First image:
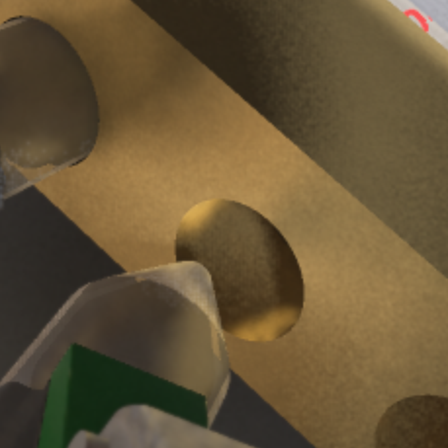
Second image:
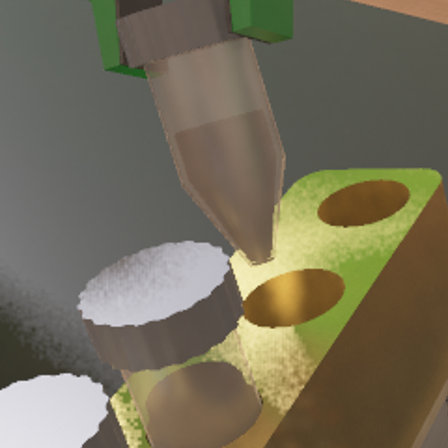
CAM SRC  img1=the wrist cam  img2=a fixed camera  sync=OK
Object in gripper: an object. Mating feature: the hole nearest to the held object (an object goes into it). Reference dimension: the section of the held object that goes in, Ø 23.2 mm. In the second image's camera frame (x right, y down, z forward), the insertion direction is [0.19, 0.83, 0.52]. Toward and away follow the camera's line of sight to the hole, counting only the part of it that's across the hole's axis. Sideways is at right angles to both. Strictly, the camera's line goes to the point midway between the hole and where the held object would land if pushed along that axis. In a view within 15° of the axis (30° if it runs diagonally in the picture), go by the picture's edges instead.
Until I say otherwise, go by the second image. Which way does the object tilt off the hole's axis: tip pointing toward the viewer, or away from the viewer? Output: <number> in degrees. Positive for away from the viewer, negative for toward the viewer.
-20
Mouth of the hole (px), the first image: (237, 272)
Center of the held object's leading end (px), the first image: (191, 278)
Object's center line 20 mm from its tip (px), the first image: (143, 353)
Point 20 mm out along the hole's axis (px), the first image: (154, 334)
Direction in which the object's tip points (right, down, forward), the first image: [0.28, -0.56, 0.78]
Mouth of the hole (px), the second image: (293, 297)
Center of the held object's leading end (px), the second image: (262, 262)
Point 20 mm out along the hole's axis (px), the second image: (270, 221)
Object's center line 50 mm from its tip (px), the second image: (193, 40)
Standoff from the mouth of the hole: 10.8 mm
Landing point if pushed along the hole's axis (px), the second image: (274, 302)
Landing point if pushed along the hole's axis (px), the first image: (235, 247)
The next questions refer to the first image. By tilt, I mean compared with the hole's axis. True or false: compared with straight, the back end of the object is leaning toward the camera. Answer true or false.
true
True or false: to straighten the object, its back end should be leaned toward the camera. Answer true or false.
false
